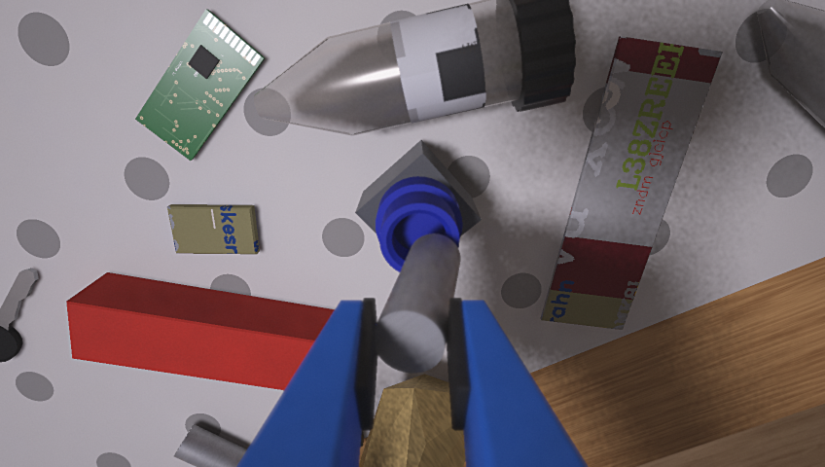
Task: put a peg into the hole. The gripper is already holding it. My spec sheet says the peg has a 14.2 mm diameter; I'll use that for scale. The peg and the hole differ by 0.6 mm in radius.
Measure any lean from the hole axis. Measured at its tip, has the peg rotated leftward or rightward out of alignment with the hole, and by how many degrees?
Rightward, 10°

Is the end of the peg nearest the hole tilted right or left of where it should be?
right

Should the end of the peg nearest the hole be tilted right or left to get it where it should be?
left

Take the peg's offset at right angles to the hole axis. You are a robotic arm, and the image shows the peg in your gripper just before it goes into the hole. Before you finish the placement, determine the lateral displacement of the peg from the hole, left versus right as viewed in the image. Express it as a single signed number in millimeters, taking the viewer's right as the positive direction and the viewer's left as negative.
+3.8 mm

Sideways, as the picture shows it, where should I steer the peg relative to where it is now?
Further left

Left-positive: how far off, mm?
-3.8 mm

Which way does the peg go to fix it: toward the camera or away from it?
Toward the camera, 4.6 mm.
